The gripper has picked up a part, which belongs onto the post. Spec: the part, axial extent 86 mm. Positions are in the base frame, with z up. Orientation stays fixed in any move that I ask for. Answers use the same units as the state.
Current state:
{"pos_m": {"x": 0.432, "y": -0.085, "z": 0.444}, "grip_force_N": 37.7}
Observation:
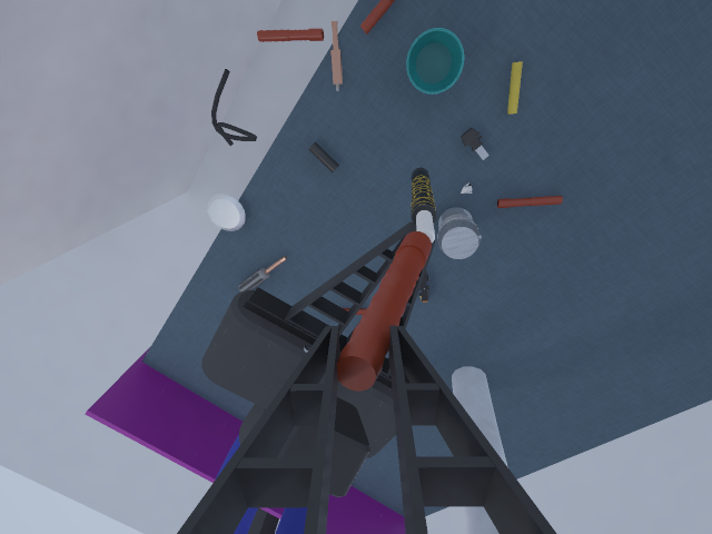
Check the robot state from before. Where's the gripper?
{"x": 0.432, "y": -0.085, "z": 0.444}
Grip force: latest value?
37.7 N
